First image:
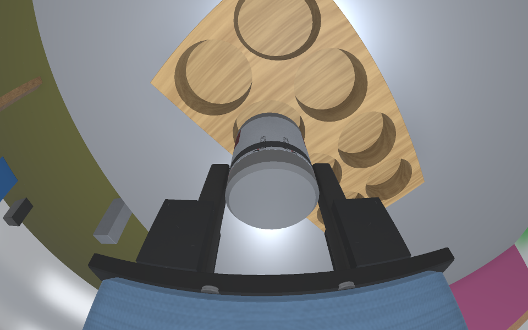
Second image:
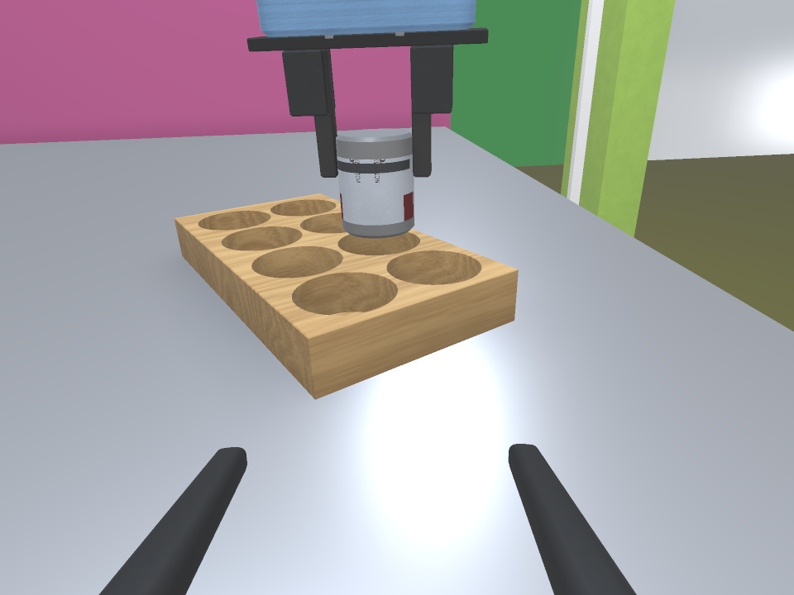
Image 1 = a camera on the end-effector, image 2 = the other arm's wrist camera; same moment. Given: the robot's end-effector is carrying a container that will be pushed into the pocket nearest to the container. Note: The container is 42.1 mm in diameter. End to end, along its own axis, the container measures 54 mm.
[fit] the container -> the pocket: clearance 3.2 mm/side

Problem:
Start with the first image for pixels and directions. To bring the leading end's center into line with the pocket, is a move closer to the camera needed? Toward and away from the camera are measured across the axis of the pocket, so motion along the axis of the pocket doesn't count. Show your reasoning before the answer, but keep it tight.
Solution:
The first image: leading end at (269, 141), pocket at (269, 134)
The second image: leading end at (378, 228), pocket at (379, 241)
Let g be the gap along the axis, d the offset away from the first image's camera, and s the offset to the right in the first image
s ≈ -0.1 mm
In the first image it looks 4.7 mm out along the axis: 0.47 g + 0.88 d = 4.7
In the second image it looks 7.7 mm out along the axis: 0.95 g + 0.31 d + 0.04 s = 7.7
Solving: g = 7.7 mm, d = 1.2 mm
Final answer: Yes
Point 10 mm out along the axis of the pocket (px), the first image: (269, 142)
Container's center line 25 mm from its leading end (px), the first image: (270, 165)
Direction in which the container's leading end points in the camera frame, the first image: [-0.01, -0.59, 0.81]
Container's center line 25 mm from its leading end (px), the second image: (376, 185)
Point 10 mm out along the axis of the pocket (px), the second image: (378, 225)
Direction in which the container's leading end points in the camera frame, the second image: [0.03, 0.91, 0.42]
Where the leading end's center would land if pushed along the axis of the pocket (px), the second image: (379, 240)
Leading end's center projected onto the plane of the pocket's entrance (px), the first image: (269, 136)

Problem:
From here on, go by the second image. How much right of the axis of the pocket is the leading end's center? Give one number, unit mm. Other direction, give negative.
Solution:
0.2
